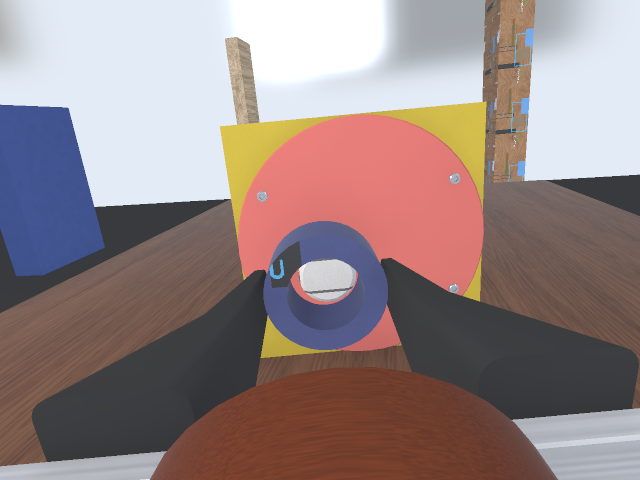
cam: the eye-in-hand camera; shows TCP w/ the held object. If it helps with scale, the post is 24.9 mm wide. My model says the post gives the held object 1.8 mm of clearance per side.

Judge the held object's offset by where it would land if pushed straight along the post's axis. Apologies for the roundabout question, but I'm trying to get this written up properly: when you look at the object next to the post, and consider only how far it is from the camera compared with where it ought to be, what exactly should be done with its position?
Move it farther from the camera
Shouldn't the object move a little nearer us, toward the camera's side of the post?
No
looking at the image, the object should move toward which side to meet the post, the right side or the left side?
the right side
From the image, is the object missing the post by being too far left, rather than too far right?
Yes
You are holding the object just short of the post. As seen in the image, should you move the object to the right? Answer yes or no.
Yes
